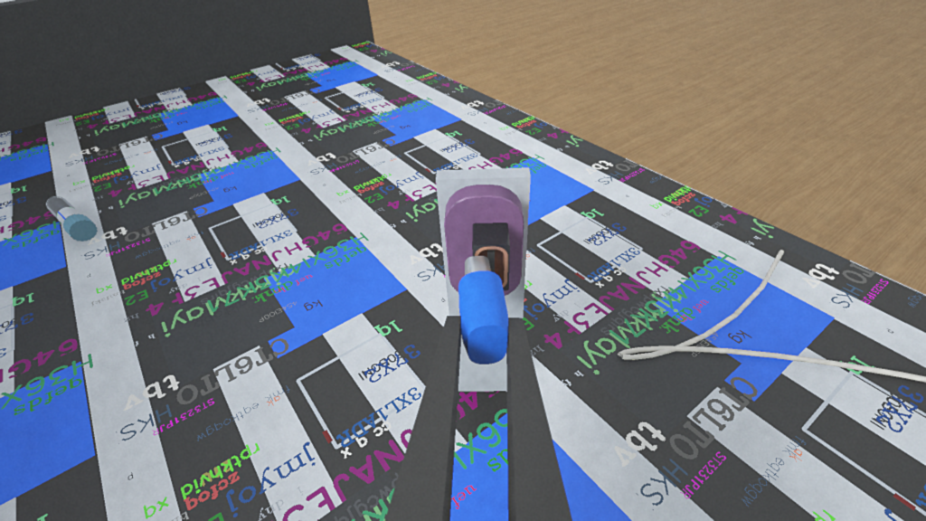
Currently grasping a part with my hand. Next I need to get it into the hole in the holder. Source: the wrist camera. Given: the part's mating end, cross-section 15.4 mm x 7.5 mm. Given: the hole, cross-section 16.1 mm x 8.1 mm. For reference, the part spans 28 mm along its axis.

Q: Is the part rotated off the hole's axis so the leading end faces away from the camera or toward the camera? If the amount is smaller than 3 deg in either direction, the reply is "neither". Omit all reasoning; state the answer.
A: neither
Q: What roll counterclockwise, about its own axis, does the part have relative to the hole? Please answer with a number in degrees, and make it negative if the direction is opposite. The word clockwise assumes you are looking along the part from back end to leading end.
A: -2.0
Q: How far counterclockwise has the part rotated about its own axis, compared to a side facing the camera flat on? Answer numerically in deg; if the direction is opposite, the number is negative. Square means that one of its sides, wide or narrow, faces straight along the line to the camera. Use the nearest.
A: -6.7
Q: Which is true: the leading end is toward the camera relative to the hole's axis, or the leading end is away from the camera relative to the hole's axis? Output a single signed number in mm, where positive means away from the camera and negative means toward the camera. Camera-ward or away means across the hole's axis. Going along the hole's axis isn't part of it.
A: 1.7
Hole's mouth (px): (491, 268)
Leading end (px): (476, 274)
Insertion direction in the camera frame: [0.02, -0.66, 0.75]
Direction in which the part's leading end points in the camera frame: [-0.08, -0.65, 0.76]
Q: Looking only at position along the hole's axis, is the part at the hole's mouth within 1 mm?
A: Yes
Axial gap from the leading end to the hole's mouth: 0.6 mm
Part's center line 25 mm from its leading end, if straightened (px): (476, 336)
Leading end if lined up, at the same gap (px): (491, 270)
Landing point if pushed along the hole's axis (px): (476, 273)
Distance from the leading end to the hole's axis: 4.8 mm
